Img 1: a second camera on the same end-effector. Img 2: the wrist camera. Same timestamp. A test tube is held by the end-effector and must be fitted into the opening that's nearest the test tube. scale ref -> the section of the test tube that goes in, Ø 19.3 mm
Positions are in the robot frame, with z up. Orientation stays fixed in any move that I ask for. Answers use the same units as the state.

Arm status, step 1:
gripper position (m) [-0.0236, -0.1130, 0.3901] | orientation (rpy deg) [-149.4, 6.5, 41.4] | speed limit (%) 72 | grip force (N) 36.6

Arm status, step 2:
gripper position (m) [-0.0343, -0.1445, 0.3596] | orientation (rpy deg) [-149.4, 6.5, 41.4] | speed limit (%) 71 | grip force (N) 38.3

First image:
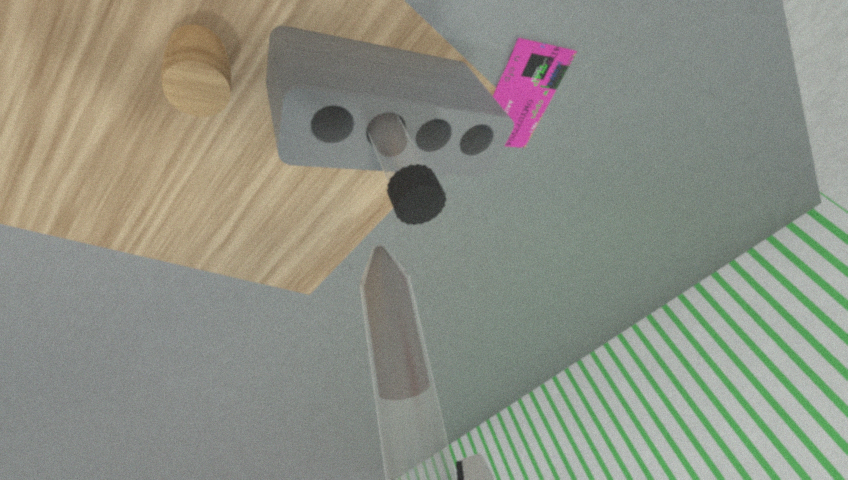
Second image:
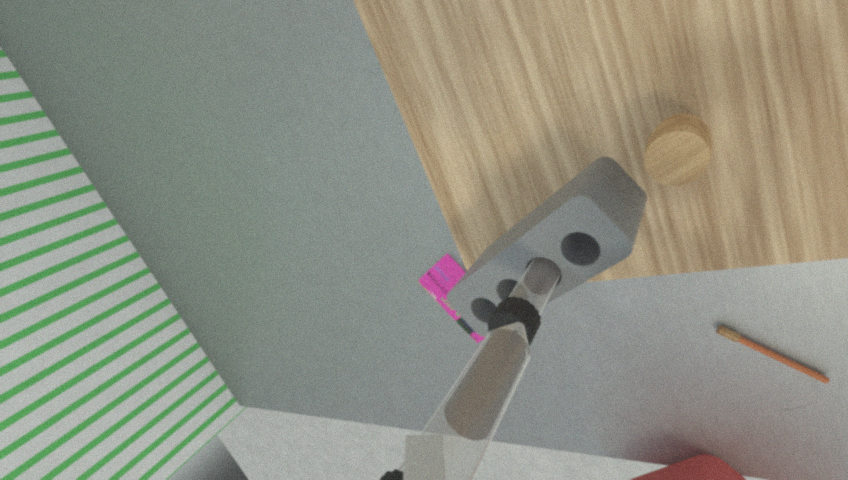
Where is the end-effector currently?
[-0.0343, -0.1445, 0.3596]

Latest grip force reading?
38.3 N

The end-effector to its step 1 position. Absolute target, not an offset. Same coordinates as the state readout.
[-0.0236, -0.1130, 0.3901]
